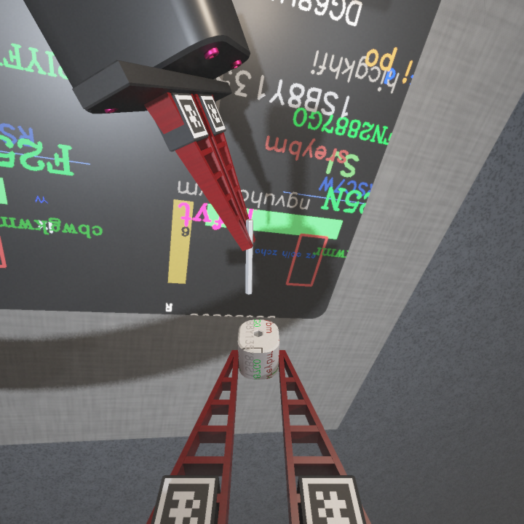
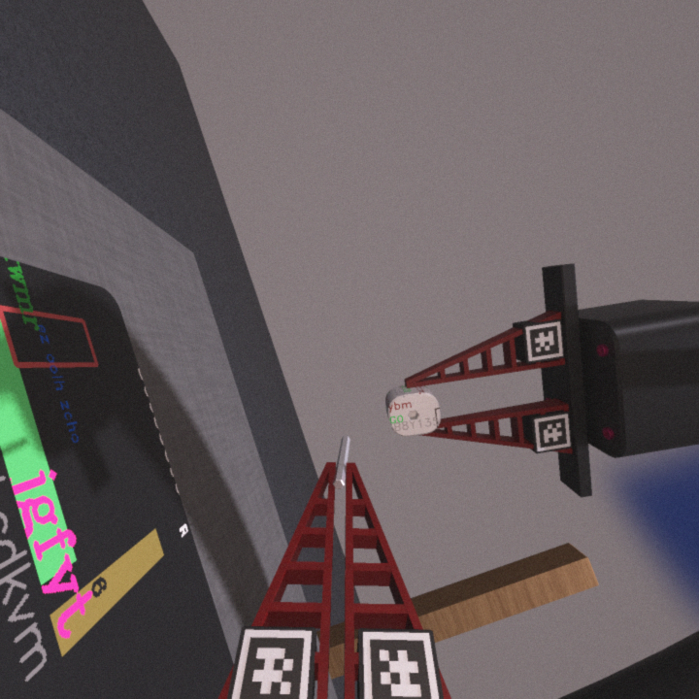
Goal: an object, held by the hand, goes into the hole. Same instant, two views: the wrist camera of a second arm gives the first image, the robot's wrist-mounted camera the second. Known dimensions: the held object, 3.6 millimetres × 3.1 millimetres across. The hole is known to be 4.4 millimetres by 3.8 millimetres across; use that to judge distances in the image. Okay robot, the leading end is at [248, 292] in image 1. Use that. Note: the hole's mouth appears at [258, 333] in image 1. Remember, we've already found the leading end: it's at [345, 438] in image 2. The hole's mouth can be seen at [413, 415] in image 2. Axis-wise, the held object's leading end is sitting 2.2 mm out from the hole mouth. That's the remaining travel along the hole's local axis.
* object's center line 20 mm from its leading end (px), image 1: [249, 258]
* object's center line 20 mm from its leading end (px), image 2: [342, 458]
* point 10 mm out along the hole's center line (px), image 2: [417, 424]
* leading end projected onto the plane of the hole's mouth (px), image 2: [345, 436]
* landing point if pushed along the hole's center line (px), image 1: [248, 296]

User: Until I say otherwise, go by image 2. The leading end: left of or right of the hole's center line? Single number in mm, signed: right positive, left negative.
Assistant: -29.3

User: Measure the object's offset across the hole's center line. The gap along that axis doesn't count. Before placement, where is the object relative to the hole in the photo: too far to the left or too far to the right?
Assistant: It's too far to the left.

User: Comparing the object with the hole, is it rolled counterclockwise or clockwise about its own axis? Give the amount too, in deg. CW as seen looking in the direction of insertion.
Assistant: Can't tell exactly from this view: somewhere between 19° clockwise and 9° counterclockwise. I'd look again from closer, or from another side.

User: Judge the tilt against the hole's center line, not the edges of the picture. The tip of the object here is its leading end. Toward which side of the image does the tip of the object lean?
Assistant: Right

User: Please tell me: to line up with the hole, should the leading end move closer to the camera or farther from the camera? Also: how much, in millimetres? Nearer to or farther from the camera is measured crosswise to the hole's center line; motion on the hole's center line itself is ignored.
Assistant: 3.8 mm closer

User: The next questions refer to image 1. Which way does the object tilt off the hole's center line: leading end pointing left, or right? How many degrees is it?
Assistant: 1° left

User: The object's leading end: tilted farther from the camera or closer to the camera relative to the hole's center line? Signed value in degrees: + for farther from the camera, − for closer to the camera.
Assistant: -2

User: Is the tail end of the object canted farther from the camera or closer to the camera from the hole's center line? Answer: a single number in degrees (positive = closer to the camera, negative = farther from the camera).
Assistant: -2
